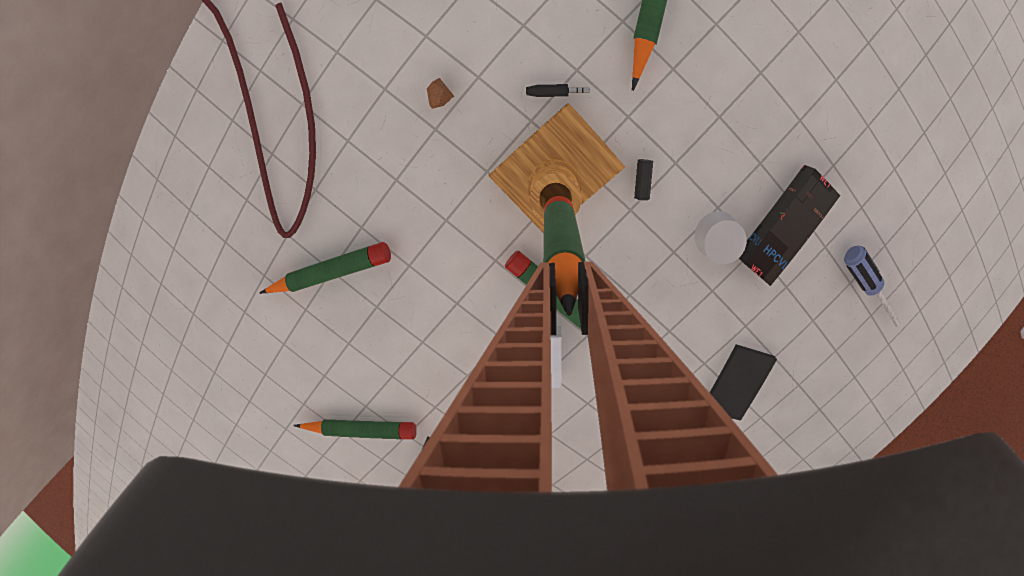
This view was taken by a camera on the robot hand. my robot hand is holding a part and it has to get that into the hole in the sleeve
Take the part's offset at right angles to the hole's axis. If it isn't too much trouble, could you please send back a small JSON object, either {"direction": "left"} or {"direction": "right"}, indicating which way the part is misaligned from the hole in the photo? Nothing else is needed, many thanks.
{"direction": "right"}
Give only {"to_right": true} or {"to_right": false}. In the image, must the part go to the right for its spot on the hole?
{"to_right": false}
